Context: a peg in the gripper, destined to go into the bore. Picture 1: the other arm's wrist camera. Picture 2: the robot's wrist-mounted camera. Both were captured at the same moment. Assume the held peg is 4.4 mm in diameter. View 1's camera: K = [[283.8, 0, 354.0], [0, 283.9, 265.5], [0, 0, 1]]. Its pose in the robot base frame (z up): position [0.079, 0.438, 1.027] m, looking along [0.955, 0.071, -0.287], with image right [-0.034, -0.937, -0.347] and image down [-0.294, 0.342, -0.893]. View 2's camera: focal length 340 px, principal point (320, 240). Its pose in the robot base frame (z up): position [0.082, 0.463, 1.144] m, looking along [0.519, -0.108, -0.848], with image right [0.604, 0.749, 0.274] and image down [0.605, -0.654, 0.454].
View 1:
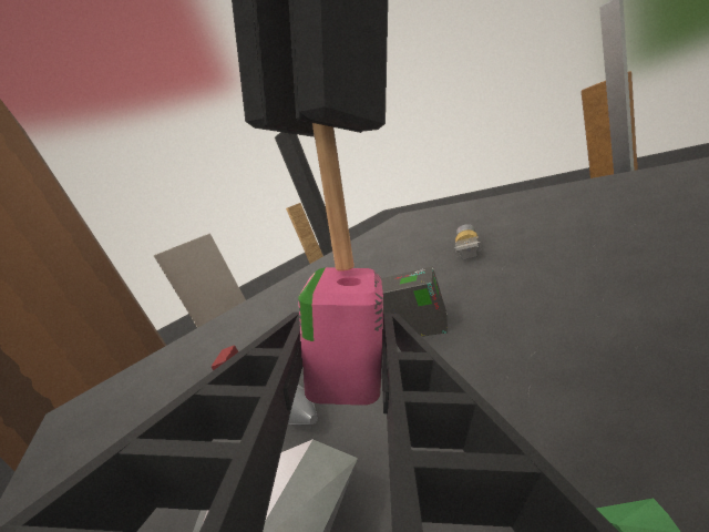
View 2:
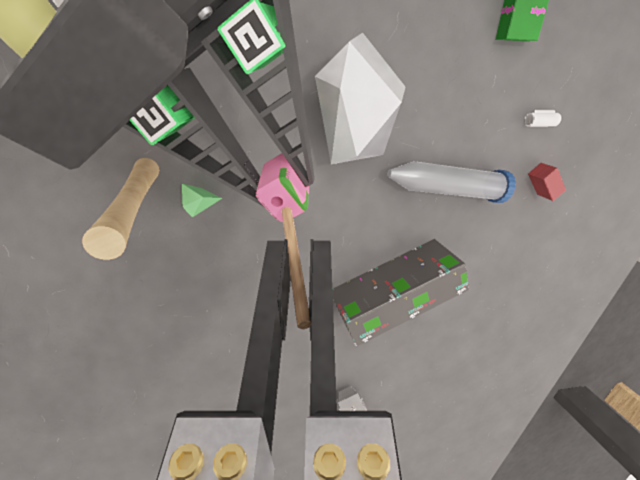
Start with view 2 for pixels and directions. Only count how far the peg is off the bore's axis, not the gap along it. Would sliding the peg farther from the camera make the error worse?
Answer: Yes
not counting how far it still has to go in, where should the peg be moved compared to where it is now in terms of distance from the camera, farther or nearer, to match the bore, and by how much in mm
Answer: nearer, 2.9 mm
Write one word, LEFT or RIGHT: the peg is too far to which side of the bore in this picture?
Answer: RIGHT
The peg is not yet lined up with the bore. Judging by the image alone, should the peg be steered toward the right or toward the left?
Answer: Toward the left
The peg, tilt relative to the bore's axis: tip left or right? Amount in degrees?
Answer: 9 degrees left
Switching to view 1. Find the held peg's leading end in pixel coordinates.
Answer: (345, 268)
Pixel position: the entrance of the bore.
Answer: (349, 281)
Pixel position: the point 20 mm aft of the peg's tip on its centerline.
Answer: (331, 181)
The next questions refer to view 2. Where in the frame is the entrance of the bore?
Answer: (277, 201)
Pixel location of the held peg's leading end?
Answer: (286, 210)
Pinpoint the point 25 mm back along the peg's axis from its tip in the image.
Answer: (292, 247)
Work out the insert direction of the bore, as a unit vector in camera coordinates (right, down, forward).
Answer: [0.00, -0.65, 0.76]
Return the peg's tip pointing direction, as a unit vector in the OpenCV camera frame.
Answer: [-0.16, -0.64, 0.75]
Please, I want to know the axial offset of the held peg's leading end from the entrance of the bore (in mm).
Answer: 1.2
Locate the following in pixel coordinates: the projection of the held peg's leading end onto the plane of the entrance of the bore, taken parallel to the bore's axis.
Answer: (286, 208)
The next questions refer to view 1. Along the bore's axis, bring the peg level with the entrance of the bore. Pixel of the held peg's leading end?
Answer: (345, 273)
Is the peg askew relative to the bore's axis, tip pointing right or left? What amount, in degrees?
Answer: 8 degrees right
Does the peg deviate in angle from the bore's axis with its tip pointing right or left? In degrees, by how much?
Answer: 8 degrees right
